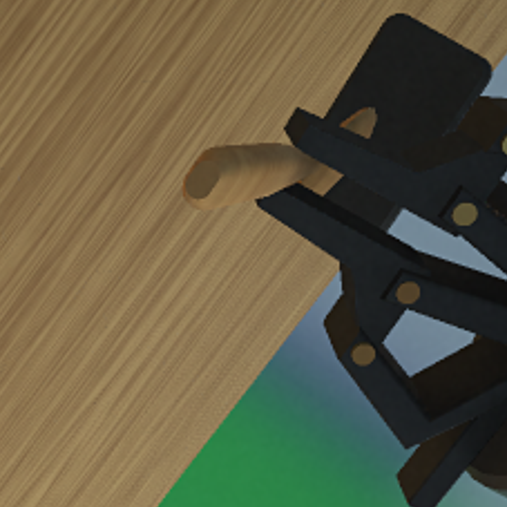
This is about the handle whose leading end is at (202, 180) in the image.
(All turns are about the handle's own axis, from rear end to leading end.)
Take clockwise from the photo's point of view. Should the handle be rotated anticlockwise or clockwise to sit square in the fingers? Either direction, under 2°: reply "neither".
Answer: Anticlockwise
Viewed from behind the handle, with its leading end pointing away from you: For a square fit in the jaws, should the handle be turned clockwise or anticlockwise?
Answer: Clockwise
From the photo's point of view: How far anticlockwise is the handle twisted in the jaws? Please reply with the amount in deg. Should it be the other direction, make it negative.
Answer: -4.1
